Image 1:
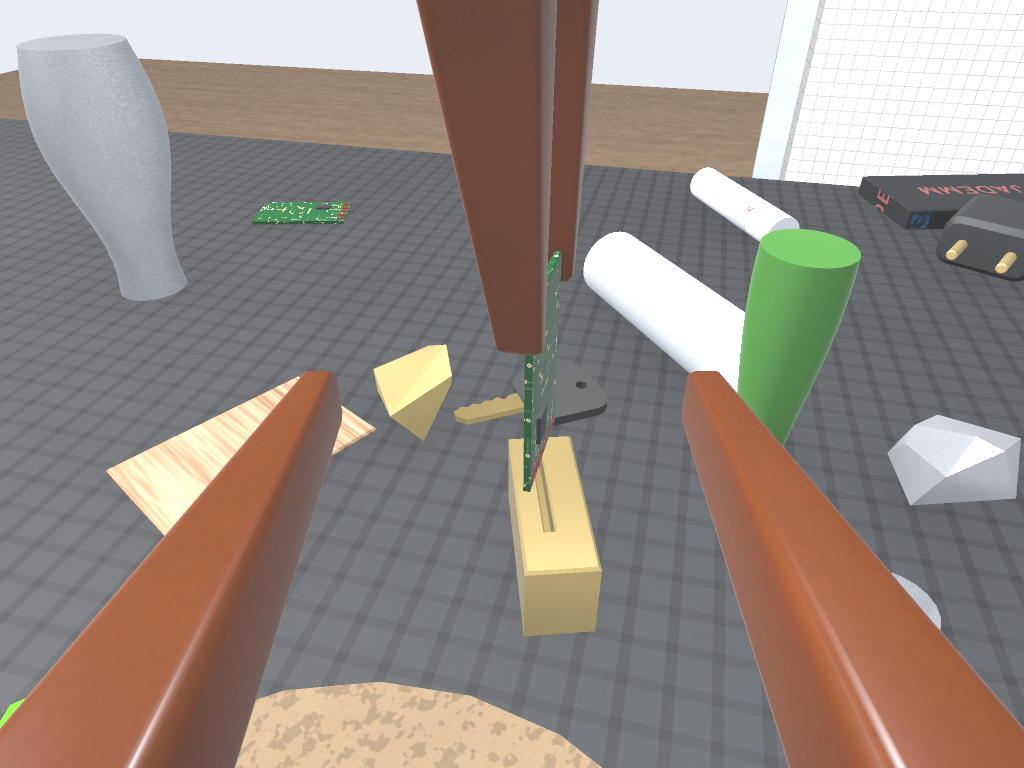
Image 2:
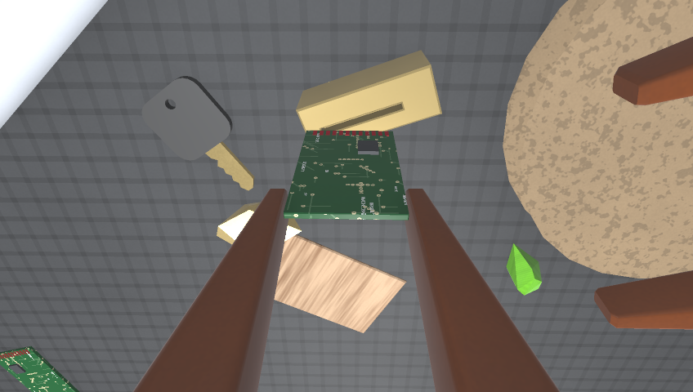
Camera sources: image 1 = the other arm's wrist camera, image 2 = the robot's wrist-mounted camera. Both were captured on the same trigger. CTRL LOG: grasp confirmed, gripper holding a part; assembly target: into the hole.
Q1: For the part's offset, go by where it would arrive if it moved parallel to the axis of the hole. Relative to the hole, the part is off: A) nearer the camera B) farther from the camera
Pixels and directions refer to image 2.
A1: B
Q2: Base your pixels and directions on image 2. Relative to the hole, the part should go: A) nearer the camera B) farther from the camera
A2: A
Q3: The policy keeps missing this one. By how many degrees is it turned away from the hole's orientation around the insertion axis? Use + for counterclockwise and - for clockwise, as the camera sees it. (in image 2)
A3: -19°
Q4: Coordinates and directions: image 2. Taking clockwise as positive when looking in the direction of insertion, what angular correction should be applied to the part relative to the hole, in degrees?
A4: -19°
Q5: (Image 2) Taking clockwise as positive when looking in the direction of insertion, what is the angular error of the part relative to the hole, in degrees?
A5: 19°
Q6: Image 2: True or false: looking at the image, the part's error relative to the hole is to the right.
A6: False
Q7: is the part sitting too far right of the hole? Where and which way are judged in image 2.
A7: no
